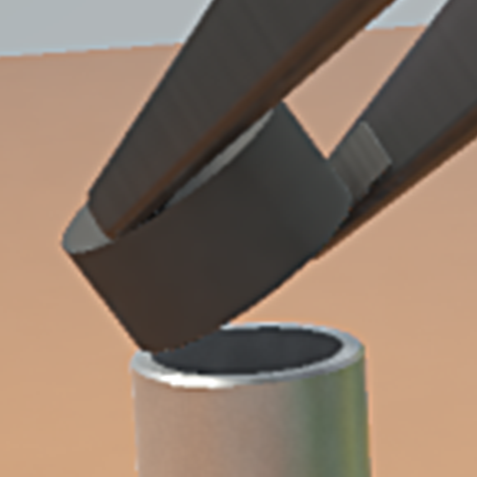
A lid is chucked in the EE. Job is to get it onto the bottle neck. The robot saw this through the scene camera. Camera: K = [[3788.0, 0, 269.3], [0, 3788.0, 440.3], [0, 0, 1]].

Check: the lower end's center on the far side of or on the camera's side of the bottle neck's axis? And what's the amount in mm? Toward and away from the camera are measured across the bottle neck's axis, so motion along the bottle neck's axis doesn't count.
0 mm
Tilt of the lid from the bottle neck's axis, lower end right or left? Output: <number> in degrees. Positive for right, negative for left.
32
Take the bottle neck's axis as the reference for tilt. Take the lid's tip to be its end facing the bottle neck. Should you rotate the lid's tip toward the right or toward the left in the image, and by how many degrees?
Toward the left, 32°
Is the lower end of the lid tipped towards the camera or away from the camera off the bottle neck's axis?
Away
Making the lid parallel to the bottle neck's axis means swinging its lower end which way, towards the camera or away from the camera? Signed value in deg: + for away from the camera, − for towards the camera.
-5
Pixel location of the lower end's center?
(244, 270)
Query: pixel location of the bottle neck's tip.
(247, 350)
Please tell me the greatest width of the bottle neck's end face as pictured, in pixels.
226 px
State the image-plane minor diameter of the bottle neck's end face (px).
56 px
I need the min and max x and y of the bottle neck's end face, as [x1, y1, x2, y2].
[134, 322, 360, 379]
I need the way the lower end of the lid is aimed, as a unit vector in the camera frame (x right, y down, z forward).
[0.57, 0.76, 0.31]
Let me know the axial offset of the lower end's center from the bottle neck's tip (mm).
12 mm
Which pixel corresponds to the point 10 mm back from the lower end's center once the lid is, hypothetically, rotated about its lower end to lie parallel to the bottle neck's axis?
(240, 200)
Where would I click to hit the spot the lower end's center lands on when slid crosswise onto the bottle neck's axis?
(242, 270)
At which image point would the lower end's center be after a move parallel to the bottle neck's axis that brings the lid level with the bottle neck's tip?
(248, 349)
